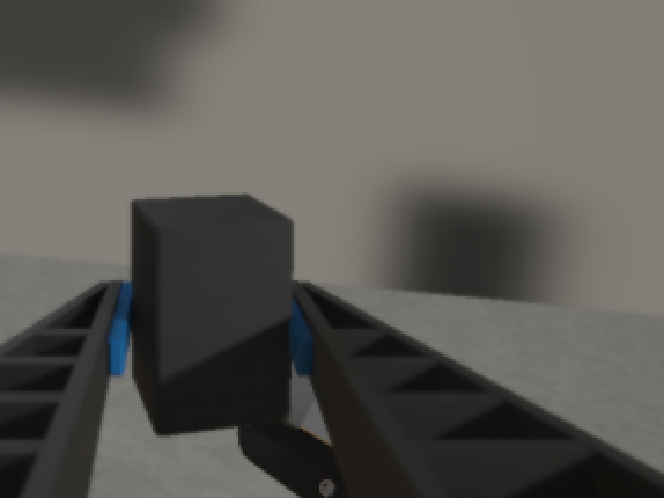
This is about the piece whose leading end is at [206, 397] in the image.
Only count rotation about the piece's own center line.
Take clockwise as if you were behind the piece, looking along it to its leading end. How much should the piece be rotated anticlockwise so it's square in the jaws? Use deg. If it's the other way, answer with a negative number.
-14
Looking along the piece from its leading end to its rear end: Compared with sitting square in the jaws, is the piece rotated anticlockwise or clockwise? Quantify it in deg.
clockwise, 14 degrees
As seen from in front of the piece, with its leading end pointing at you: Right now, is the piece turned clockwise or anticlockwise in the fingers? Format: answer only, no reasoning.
clockwise
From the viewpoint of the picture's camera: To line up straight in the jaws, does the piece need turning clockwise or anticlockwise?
clockwise
